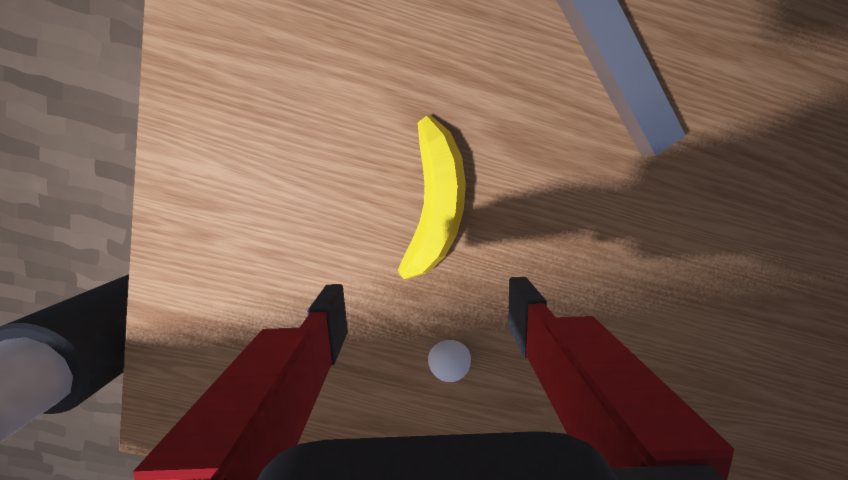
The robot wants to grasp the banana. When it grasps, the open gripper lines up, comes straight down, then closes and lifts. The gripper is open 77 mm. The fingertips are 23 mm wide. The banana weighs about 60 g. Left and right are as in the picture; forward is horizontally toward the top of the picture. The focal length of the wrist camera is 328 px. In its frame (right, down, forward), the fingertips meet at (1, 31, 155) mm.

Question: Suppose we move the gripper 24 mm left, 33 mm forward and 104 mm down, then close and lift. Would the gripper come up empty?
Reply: Yes

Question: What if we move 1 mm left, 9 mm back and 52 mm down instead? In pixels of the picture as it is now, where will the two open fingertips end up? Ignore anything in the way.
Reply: (362, 284) and (484, 279)

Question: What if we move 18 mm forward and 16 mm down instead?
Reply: (350, 261) and (502, 255)

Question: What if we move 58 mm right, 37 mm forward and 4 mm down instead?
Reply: (469, 231) and (636, 224)

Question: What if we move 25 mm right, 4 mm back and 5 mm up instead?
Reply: (398, 320) and (564, 314)
